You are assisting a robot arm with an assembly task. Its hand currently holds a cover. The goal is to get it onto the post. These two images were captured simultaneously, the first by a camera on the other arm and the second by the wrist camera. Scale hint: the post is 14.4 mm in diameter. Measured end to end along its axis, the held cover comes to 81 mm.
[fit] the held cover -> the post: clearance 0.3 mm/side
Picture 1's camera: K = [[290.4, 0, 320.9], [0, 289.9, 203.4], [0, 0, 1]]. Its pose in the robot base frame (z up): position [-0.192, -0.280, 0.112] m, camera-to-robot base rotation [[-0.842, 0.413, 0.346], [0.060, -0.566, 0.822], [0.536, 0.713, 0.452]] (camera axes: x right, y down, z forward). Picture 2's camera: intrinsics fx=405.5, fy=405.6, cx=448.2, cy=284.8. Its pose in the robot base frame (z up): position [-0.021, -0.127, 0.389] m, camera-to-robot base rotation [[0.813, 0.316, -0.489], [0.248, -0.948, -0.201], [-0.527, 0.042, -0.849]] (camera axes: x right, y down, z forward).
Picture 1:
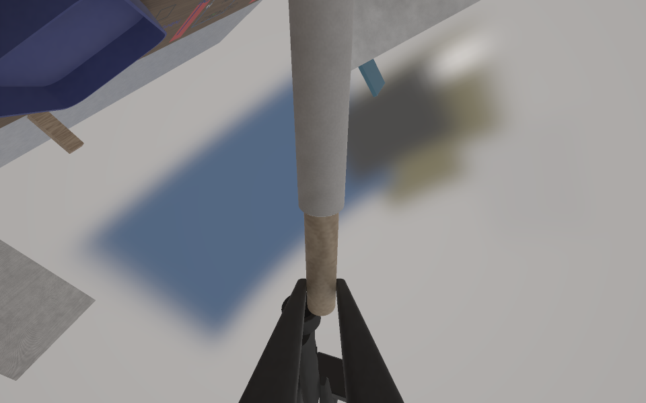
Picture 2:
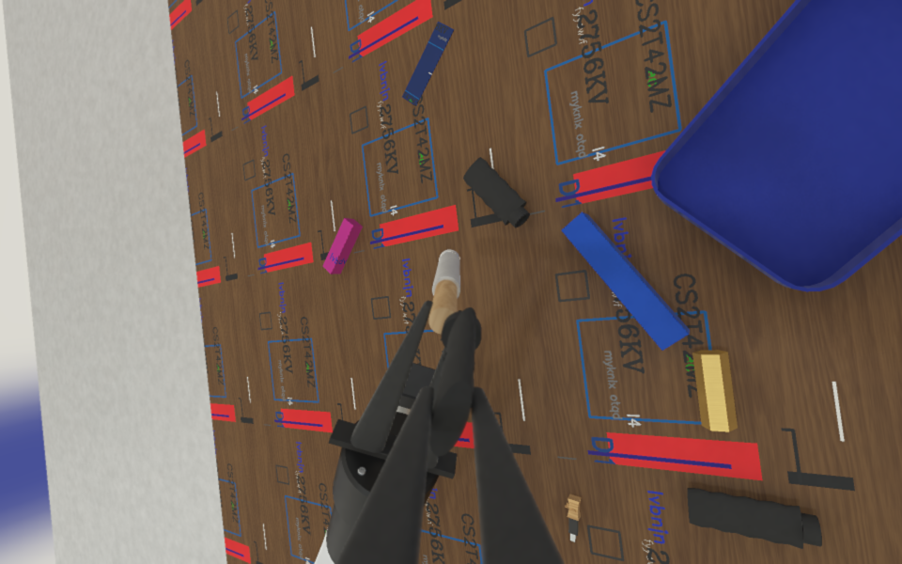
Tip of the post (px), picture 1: (321, 304)
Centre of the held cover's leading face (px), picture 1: (300, 306)
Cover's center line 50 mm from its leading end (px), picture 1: (308, 362)
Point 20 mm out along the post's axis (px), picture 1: (321, 328)
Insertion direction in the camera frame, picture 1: [0.00, -0.85, -0.53]
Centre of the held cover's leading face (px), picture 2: (462, 329)
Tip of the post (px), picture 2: (442, 321)
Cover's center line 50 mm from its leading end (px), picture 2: (456, 374)
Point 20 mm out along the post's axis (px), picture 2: (441, 335)
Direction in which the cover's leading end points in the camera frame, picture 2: [0.08, -0.25, 0.96]
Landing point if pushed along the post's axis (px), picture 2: (462, 328)
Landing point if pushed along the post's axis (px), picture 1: (300, 305)
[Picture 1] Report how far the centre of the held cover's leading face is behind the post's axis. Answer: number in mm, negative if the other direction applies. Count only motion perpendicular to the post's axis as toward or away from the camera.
0
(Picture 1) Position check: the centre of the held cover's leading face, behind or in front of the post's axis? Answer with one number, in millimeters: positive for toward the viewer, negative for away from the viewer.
0
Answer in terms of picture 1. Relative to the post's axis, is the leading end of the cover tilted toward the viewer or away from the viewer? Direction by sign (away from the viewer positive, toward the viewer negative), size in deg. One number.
+1
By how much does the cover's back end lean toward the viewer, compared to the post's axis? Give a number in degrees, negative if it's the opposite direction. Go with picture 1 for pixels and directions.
+1
